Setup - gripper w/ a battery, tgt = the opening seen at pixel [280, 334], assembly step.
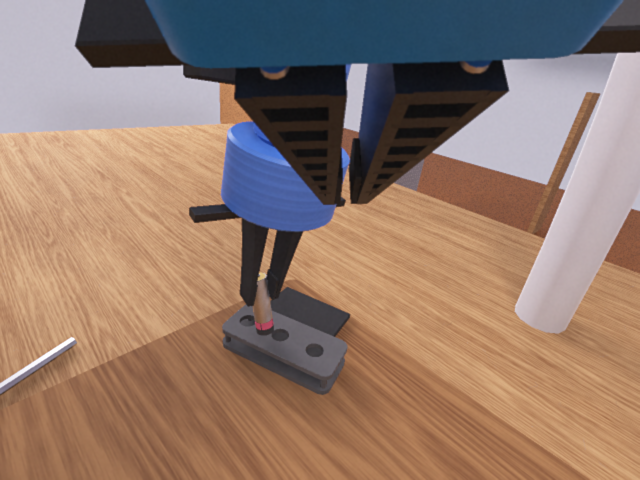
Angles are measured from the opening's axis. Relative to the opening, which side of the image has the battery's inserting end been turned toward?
Right
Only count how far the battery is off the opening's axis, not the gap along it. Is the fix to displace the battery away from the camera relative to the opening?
Yes
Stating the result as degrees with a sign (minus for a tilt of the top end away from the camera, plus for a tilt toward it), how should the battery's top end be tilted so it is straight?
+6°
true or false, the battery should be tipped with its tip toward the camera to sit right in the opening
false
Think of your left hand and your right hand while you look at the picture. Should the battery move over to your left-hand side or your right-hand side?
It should move over to the right-hand side.
